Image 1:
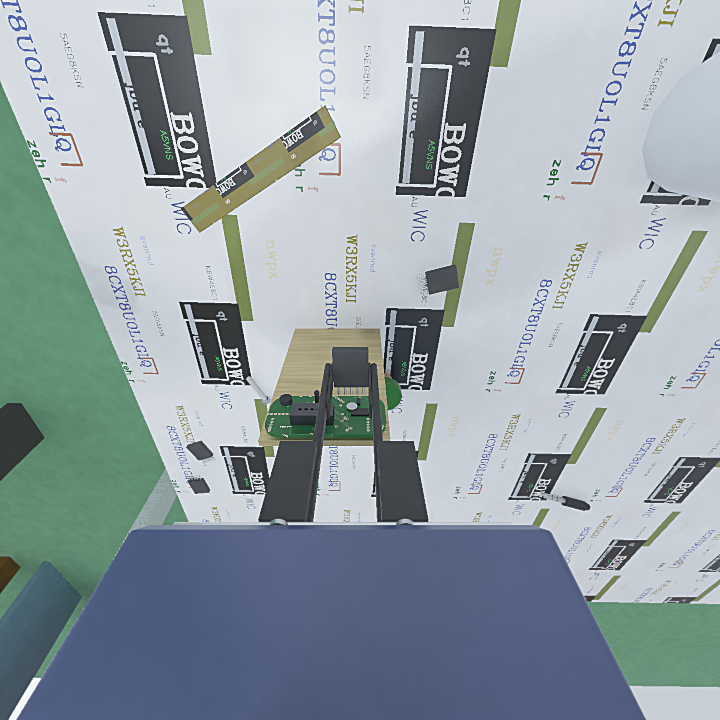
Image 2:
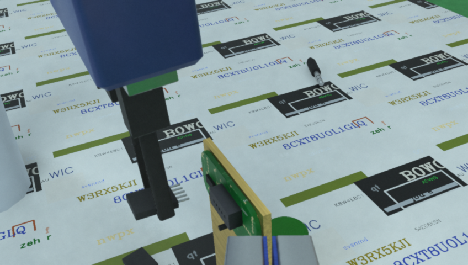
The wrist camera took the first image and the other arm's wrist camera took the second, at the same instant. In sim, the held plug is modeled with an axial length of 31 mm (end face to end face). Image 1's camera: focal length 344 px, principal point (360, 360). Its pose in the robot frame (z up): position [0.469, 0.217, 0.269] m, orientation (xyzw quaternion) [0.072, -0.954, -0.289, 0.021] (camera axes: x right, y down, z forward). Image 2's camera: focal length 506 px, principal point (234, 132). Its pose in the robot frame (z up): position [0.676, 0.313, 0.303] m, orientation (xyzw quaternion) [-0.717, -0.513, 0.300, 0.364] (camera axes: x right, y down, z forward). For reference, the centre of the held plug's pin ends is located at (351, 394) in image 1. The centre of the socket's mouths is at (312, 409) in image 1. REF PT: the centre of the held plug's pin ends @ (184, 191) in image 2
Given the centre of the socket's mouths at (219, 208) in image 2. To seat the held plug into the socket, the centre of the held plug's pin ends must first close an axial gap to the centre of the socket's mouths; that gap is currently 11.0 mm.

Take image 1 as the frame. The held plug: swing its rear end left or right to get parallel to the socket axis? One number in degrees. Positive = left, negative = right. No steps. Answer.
0

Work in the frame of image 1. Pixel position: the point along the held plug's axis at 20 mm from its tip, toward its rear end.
(350, 366)

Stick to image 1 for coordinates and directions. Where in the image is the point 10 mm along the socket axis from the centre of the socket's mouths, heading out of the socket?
(310, 395)

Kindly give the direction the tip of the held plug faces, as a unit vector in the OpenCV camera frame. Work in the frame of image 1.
[0.00, 0.80, 0.60]

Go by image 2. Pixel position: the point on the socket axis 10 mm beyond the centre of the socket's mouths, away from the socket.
(201, 215)

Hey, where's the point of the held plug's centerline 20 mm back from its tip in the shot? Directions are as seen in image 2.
(150, 201)

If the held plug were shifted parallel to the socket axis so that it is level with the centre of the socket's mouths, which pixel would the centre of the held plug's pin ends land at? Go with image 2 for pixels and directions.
(202, 185)

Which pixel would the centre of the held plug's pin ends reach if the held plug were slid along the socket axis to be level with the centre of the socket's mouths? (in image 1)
(351, 408)
